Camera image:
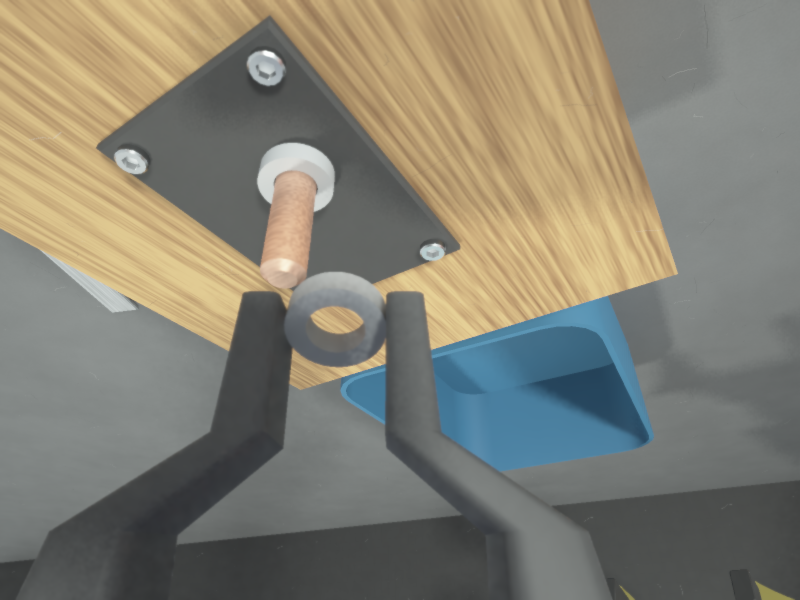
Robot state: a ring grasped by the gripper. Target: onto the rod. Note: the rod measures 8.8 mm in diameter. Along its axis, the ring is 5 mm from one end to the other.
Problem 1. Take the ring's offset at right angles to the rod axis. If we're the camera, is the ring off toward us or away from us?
toward us

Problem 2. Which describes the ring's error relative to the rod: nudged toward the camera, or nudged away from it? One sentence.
It's nudged toward the camera.

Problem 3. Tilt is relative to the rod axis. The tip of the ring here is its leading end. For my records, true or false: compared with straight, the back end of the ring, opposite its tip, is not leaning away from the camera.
True

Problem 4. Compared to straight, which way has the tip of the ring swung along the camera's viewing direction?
Away from the camera

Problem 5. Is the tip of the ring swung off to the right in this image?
Yes.

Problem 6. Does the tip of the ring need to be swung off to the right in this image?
No.
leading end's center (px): (338, 311)
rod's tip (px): (282, 279)
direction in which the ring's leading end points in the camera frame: [-0.01, -0.60, 0.80]
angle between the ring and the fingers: 28°
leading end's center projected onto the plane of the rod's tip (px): (341, 255)
